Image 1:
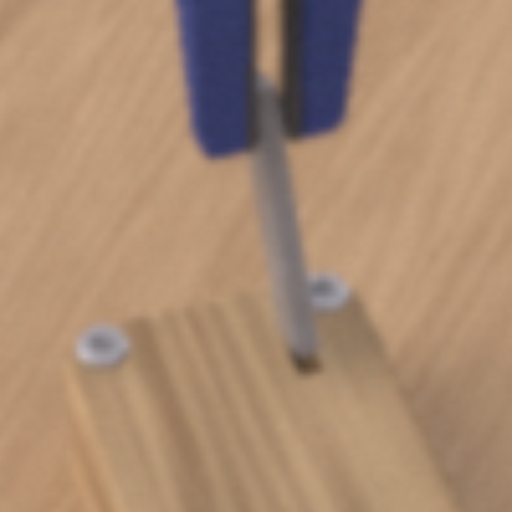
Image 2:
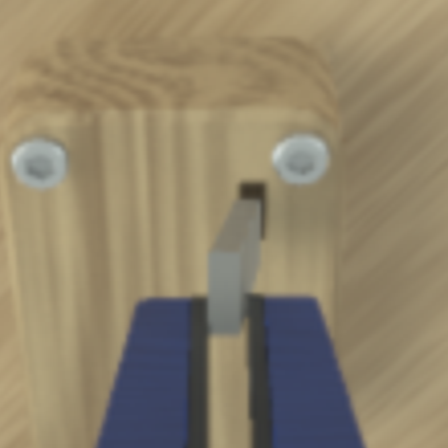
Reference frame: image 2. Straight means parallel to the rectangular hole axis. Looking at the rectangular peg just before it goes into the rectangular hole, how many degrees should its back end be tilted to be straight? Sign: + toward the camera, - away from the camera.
-23°

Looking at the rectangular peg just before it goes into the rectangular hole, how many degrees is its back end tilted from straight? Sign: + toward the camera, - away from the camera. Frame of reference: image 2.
+23°

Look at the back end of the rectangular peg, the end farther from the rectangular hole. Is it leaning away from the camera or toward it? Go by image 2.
Toward it

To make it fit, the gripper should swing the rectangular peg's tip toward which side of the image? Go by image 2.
Left

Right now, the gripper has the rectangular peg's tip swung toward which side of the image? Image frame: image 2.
Right

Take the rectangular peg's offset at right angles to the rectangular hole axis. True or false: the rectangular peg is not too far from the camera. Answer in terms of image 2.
False

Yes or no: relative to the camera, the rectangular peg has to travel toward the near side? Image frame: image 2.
Yes

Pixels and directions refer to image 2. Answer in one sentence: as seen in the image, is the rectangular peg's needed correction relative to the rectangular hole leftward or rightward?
Its needed correction is rightward.

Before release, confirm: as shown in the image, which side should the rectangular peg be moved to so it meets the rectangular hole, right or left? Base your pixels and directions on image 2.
Right

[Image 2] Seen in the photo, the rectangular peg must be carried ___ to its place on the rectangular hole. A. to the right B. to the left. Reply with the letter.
A
